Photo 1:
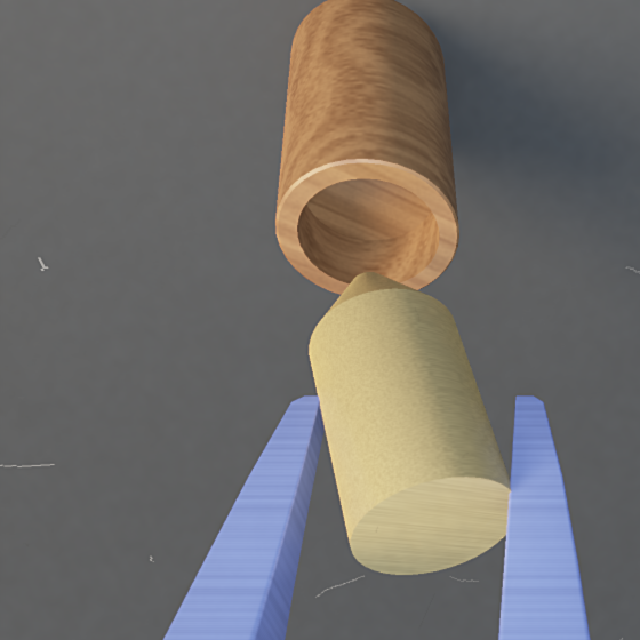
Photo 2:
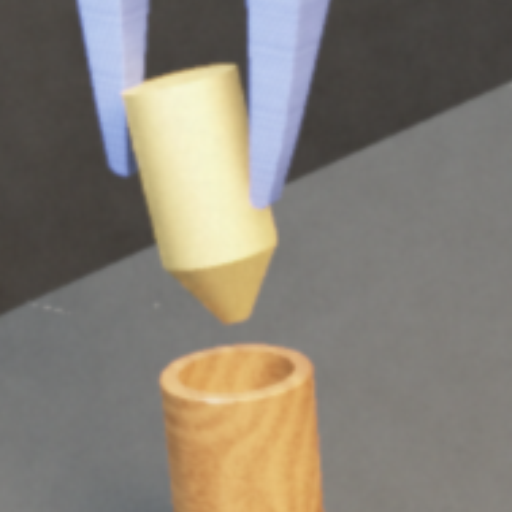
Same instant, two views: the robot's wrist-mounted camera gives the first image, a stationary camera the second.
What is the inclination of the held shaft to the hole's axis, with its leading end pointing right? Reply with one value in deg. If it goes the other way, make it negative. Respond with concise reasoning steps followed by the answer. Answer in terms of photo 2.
Leading end at (235, 319)
30 mm back along its center line: (198, 162)
If it were straight, that would be at (222, 162)
The difference has a component of 24.2 px left
At about 5.54 px/mm, that's 24.2 / 5.54 = 4.4 mm
Its back end leans asin(4.4 / 30) = 8° that way, so its leading end points right
Final answer: +8
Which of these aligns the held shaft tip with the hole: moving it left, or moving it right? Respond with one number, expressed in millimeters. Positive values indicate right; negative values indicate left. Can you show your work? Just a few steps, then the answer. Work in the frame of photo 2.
Leading end at (235, 319), hole at (236, 371)
Gap along the axis ≈ 10.1 mm
Pushed straight in, it lands at (240, 370)
Its miss has a component of 4.1 px right
Scale that way ≈ 5.38 px/mm
Offset = 4.1 / 5.38 = 0.8 mm
Final answer: -0.8
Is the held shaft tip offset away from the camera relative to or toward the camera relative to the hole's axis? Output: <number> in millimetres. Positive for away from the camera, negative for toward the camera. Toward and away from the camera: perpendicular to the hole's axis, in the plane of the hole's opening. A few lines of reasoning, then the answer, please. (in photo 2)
Photo 2: leading end at (235, 319), hole at (236, 371)
Photo 1: leading end at (368, 284), hole at (369, 236)
Let g be the gap along the axis, d the offset away from photo 2's camera, and s the offset to the right in photo 2
s ≈ 0.8 mm
In photo 2 it looks 9.6 mm out along the axis: 0.94 g + 0.35 d = 9.6
In photo 1 it looks -0.2 mm across the axis (right is positive): 0.69 d - 0.72 s = -0.2
Solving: g = 10.0 mm, d = 0.5 mm
Final answer: +0.5
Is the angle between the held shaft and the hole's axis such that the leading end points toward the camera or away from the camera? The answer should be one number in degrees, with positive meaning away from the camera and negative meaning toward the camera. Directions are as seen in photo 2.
-7
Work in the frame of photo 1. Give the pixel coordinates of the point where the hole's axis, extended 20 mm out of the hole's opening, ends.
(369, 327)
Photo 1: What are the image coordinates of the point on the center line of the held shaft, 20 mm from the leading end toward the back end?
(395, 380)
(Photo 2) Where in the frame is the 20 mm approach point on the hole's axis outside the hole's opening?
(227, 269)
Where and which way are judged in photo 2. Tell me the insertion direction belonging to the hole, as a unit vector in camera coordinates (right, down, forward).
[0.09, 0.94, 0.34]
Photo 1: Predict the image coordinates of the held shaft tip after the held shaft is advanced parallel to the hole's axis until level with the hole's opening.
(368, 240)
